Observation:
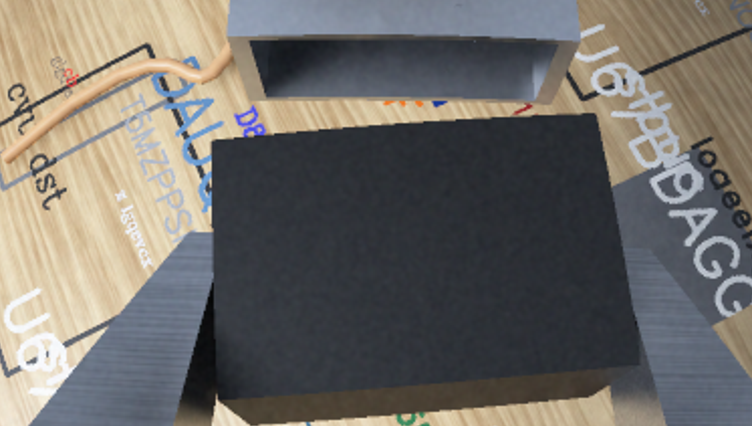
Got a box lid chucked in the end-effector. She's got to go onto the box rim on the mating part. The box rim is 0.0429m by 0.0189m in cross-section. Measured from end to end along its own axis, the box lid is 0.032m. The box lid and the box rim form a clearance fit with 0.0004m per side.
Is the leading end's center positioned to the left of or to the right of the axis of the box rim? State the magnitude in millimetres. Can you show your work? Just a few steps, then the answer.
Leading end at (404, 162), box rim at (402, 70)
Gap along the axis ≈ 10.6 mm
Pushed straight on, it lands at (403, 91)
Its miss has a component of 0.8 px to the right
Scale that way ≈ 7.51 px/mm
Offset = 0.8 / 7.51 = 0.1 mm
Final answer: Right, 0.1 mm
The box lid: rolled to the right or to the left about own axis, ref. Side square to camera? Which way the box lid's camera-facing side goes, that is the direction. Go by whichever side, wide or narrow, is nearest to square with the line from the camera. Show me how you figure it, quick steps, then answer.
Across its leading end, its midline runs from (227, 178) to (575, 152)
Square to the camera, that would run from (230, 183) to (578, 147)
So it's rolled about 4° to the right
Final answer: Right
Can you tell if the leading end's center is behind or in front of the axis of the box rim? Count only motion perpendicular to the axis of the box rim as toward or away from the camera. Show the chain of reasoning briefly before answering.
Leading end at (404, 162), box rim at (402, 70)
Gap along the axis ≈ 10.6 mm
Pushed straight on, it lands at (403, 91)
Its miss has a component of 20.7 px away from the viewer
Scale that way ≈ 3.29 px/mm
Offset = 20.7 / 3.29 = 6.3 mm
Final answer: Behind
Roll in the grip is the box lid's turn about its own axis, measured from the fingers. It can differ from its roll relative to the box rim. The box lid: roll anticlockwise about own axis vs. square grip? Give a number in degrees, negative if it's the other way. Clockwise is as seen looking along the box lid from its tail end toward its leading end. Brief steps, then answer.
Across its leading end, its midline runs from (227, 178) to (575, 152)
Square in the fingers, that would run from (227, 177) to (575, 153)
So it's rolled about 0°
Final answer: 0
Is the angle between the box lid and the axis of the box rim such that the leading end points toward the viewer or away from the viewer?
Away
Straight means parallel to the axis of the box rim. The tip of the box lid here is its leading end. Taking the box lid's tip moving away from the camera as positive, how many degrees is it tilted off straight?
5°
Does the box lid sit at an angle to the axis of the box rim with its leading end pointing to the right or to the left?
Left
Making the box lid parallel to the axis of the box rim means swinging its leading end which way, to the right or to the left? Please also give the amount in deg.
Right, 5 deg
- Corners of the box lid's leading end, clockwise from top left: (211, 139), (596, 111), (558, 186), (241, 210)
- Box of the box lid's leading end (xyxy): [211, 111, 596, 210]
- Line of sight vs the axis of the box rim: 63 deg
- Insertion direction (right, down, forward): [0.01, -0.99, 0.16]
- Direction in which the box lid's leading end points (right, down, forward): [-0.08, -0.97, 0.25]
